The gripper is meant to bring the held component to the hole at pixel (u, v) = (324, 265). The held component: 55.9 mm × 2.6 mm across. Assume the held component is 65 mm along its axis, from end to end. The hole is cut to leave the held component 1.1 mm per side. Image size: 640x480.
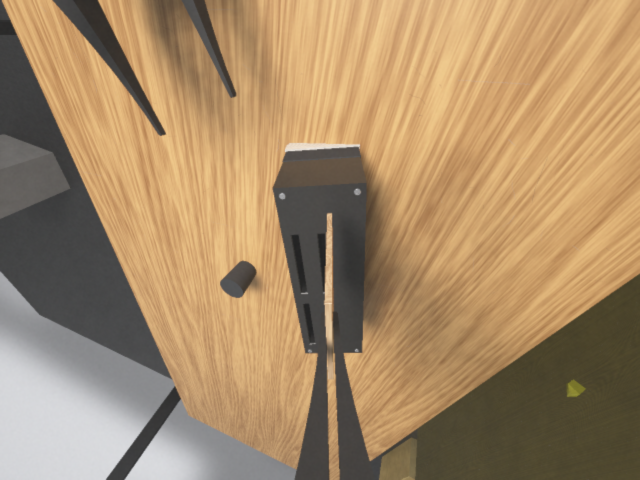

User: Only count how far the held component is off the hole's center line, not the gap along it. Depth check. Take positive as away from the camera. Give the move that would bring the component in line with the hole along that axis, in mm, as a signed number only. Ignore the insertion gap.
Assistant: +29.3
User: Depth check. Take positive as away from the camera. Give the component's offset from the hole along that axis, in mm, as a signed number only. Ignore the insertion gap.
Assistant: -29.3
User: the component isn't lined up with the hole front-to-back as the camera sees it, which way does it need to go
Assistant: back, away from the camera
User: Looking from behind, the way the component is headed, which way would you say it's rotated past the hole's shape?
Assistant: Clockwise.
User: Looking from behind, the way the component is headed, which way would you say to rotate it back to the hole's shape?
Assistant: Counterclockwise.
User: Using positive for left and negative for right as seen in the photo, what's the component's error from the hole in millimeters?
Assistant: -4.1 mm
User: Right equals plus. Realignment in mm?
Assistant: -4.1 mm
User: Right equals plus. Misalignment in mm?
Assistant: 4.1 mm
